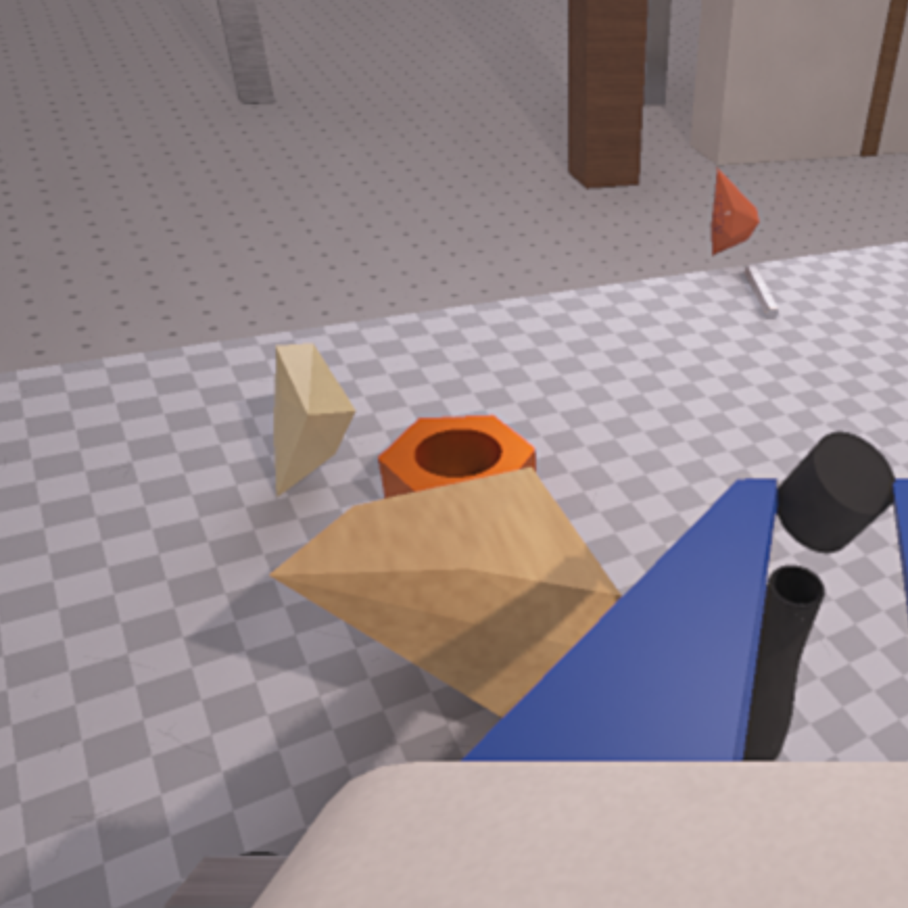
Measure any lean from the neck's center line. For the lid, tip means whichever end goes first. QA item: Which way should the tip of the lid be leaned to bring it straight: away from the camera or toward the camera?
The tip should be leaned 7° toward the camera.
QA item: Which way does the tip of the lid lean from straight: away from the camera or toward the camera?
The tip leans 7° away from the camera.
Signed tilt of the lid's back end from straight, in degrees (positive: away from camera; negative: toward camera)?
-7°
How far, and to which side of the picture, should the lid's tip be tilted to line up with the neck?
18° to the right
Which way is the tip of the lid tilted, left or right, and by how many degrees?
Left, 18 degrees
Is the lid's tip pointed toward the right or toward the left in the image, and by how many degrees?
Toward the left, 18°
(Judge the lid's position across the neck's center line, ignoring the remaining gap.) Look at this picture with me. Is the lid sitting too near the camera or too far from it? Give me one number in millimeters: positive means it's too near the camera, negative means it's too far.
-6.7 mm
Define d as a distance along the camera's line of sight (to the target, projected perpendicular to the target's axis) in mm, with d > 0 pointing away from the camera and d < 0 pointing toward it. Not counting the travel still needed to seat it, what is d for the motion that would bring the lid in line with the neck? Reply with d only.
-6.7
